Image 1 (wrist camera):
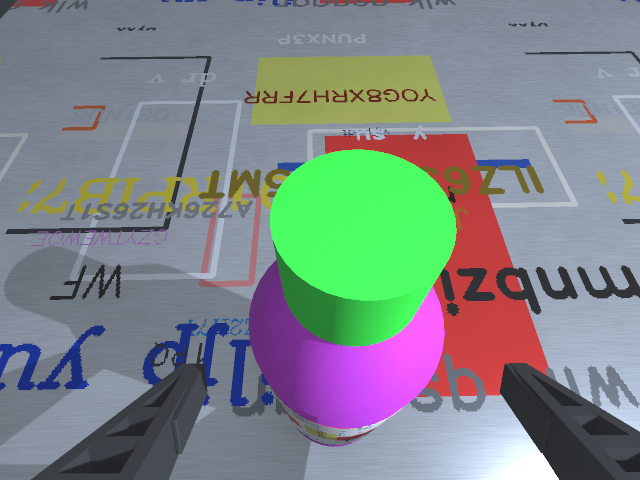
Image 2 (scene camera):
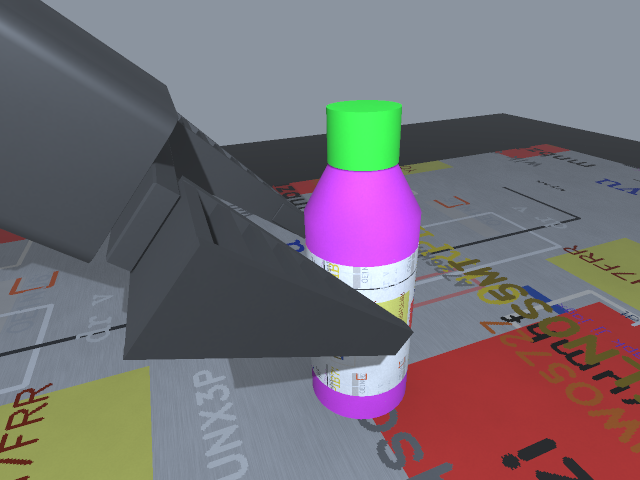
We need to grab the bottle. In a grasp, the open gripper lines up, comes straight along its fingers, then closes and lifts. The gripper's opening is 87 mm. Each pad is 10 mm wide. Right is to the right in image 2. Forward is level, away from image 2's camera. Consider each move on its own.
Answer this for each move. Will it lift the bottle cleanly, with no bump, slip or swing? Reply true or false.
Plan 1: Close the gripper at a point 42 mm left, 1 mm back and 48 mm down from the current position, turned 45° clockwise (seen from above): false
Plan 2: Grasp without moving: true
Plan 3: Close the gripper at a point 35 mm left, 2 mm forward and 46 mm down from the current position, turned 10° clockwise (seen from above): false
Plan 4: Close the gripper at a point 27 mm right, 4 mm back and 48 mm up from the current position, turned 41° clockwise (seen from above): true
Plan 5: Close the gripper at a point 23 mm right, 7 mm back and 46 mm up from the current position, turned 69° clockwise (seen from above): true
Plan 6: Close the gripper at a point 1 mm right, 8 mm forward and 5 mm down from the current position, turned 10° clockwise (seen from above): true
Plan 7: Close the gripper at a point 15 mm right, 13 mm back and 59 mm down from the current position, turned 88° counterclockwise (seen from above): false
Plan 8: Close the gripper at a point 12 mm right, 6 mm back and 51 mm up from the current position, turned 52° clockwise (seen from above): true
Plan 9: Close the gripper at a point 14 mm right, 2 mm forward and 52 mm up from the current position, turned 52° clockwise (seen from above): true
